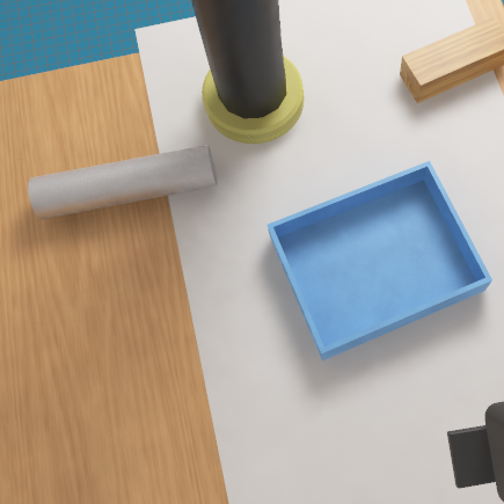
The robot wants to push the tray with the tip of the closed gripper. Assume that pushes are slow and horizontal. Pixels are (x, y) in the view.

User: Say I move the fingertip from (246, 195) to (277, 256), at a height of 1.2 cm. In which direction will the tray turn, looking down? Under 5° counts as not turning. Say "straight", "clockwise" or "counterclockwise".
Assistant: counterclockwise
